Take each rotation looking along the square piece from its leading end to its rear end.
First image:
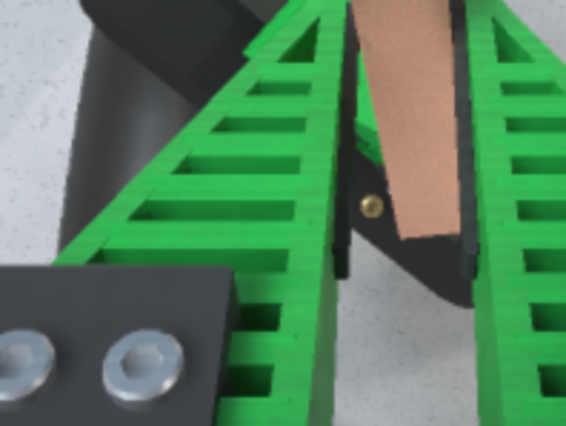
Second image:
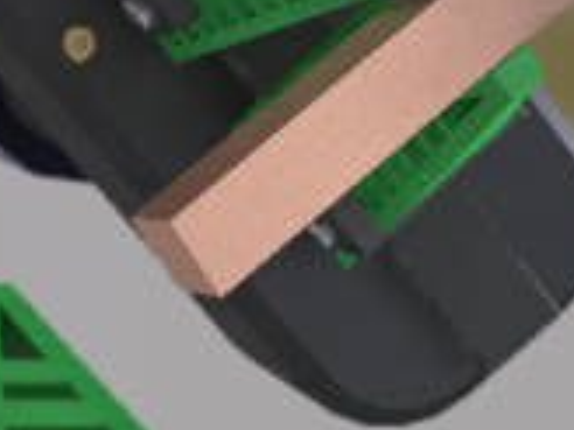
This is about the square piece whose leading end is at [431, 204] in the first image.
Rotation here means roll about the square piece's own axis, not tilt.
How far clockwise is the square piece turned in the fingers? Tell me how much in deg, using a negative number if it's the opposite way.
4.2
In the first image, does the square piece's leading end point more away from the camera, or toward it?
away
